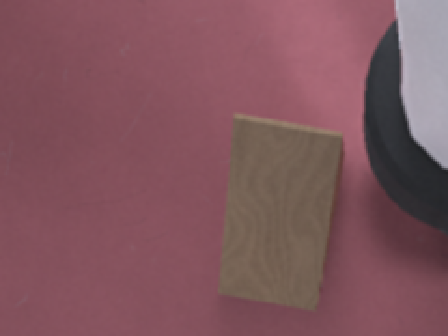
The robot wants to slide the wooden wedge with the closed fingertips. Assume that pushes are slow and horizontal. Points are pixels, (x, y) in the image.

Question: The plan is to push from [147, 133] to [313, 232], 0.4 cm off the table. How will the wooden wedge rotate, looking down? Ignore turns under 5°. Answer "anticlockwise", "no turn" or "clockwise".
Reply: anticlockwise
